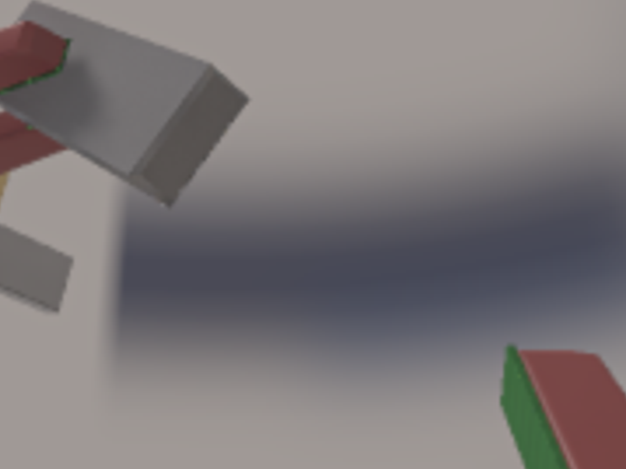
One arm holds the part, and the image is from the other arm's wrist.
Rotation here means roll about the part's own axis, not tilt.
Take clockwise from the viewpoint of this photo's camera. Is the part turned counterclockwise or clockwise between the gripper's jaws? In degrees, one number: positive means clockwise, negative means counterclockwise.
10
